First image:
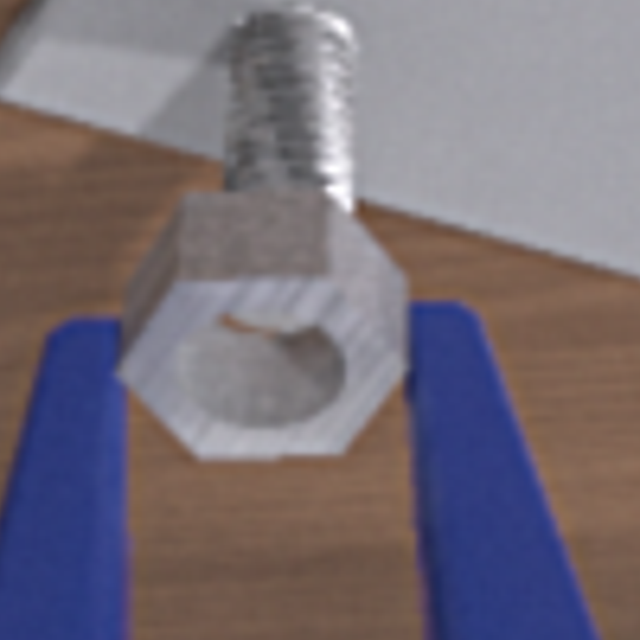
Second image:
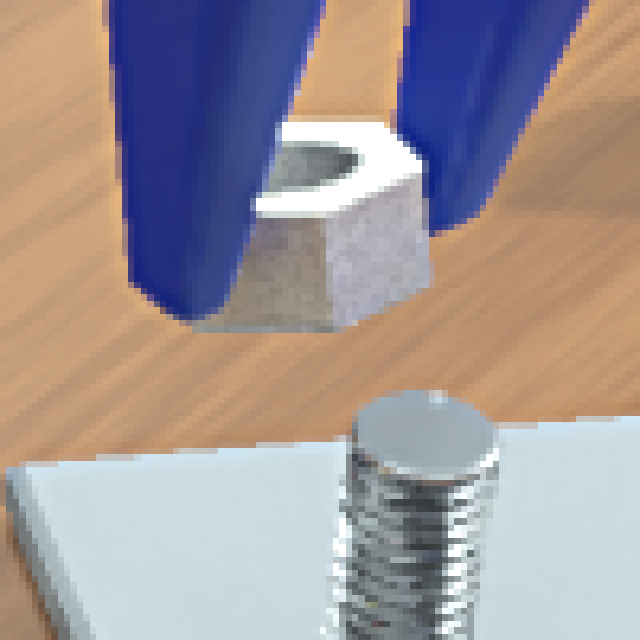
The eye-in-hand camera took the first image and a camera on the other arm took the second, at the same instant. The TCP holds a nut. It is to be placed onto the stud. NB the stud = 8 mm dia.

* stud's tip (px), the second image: (426, 432)

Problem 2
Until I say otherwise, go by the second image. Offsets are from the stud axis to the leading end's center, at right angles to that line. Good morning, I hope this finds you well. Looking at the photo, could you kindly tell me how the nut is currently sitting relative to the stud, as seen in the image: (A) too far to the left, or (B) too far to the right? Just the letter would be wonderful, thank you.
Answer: A

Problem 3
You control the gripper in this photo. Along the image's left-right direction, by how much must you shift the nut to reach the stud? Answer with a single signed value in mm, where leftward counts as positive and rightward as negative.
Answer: -7.8 mm
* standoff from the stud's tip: 3.7 mm
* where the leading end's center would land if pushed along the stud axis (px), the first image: (267, 216)
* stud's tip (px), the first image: (284, 302)
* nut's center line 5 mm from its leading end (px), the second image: (284, 200)
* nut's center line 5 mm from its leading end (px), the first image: (262, 345)
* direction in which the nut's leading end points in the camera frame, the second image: [0.13, 0.94, 0.33]

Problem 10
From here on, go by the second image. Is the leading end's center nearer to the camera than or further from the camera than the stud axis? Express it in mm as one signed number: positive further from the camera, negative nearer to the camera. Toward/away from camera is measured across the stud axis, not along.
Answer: 5.9

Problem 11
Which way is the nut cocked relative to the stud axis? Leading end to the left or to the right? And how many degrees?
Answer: 13 degrees right

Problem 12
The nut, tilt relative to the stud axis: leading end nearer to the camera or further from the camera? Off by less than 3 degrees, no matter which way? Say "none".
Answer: nearer

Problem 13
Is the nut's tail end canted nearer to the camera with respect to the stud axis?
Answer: no
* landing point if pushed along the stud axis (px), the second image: (286, 347)
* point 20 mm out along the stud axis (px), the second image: (474, 104)
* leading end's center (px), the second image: (294, 289)
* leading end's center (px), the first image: (265, 276)
